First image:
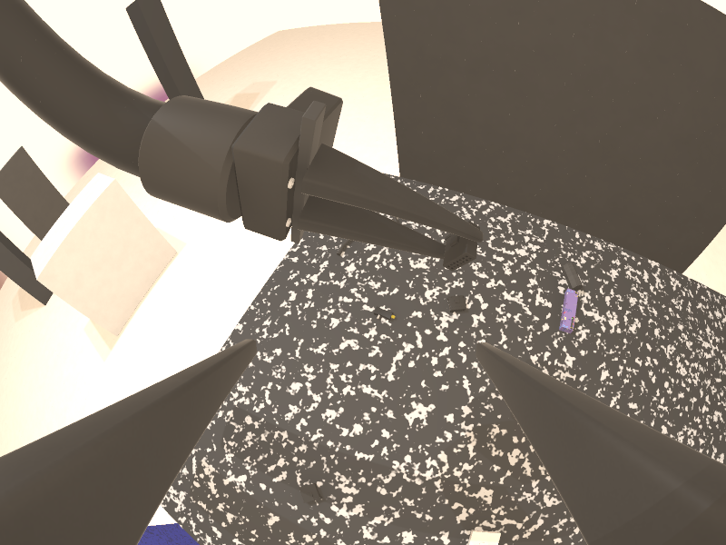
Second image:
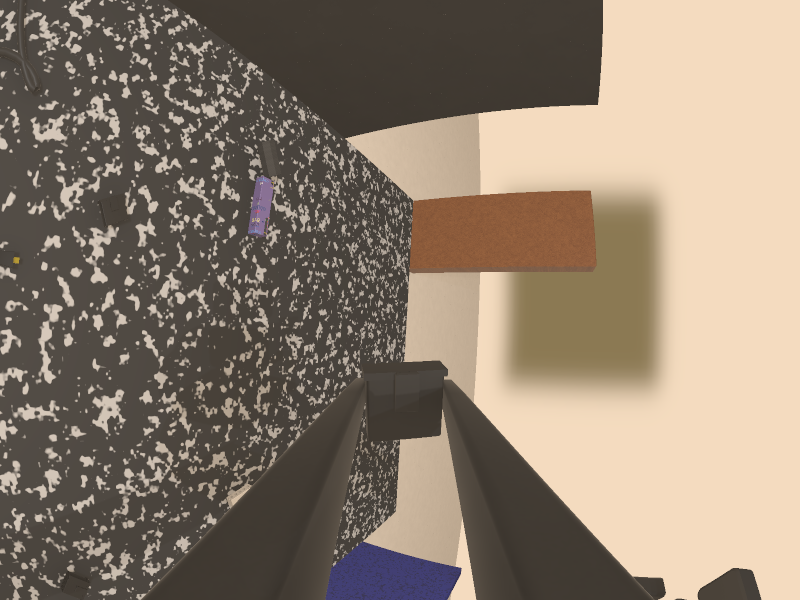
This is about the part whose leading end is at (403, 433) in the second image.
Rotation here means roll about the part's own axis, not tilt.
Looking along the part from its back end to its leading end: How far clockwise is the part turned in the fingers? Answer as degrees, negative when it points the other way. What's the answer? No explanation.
-11
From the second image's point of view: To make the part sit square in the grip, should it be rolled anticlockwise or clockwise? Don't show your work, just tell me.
clockwise
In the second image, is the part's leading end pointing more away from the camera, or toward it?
away
